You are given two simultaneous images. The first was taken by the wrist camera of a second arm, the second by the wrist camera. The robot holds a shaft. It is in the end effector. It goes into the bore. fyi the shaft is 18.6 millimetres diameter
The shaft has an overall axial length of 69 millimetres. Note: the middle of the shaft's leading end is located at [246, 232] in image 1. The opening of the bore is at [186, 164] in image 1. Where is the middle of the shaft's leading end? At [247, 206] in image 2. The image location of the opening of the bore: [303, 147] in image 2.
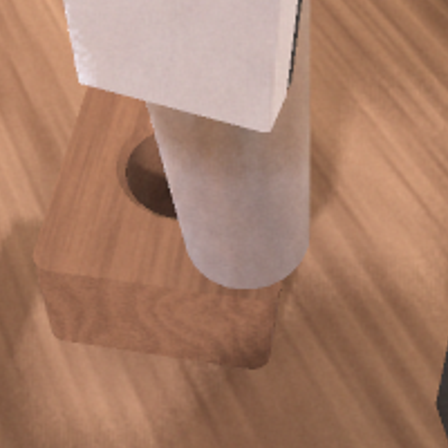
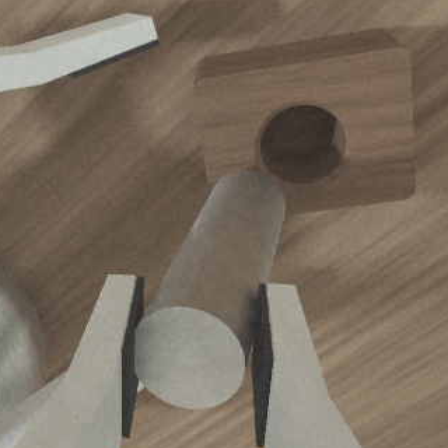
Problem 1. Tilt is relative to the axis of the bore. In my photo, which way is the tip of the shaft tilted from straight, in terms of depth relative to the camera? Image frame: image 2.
Away from the camera

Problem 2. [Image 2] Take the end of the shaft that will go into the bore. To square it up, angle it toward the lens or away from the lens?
Toward the lens

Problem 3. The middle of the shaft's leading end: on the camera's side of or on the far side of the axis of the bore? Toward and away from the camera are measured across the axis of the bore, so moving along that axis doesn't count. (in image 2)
Far side

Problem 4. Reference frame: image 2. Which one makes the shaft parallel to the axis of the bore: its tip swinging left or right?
Left

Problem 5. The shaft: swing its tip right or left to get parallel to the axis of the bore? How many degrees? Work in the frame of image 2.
9° left

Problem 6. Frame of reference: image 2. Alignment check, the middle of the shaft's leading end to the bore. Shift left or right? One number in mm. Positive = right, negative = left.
+15.6

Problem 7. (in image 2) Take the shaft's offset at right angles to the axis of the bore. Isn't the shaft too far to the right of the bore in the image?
No
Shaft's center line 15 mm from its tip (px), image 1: [239, 179]
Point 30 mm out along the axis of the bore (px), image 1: [186, 22]
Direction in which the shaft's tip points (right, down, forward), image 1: [0.16, 0.49, 0.86]
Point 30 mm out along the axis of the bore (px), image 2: [318, 199]
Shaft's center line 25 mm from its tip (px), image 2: [230, 247]
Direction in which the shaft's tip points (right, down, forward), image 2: [0.25, -0.35, 0.90]
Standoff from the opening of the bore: 4.2 mm
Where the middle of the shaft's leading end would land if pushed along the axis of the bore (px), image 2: [246, 198]
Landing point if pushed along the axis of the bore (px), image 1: [245, 248]

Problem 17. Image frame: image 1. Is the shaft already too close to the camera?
Yes

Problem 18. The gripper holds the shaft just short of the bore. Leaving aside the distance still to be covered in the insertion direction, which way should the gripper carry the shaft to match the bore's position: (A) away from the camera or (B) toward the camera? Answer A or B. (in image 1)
A
